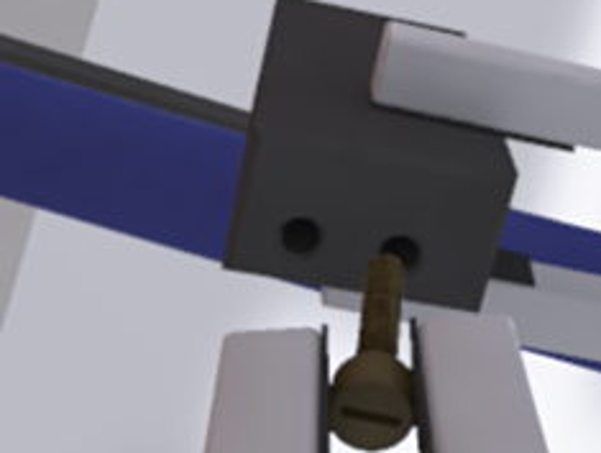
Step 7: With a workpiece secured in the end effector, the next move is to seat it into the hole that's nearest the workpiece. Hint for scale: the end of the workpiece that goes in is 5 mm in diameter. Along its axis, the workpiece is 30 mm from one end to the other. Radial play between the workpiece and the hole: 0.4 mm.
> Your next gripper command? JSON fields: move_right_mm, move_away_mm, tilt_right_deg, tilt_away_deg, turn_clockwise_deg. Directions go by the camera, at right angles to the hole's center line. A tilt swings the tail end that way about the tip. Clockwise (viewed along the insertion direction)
{"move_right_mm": 2.1, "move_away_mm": 3.5, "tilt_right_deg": 5, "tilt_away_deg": 0, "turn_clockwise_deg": 0}
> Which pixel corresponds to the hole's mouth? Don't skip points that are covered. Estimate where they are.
[399, 256]
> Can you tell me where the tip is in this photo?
[385, 270]
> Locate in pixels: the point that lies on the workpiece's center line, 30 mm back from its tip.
[371, 415]
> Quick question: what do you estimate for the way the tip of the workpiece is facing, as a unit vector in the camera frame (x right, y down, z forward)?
[-0.01, -0.25, 0.97]
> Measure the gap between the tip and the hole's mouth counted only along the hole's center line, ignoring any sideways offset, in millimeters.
10 mm
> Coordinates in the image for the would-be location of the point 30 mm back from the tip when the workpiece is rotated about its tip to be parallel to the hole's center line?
[398, 414]
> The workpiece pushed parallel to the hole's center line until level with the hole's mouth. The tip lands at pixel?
[381, 235]
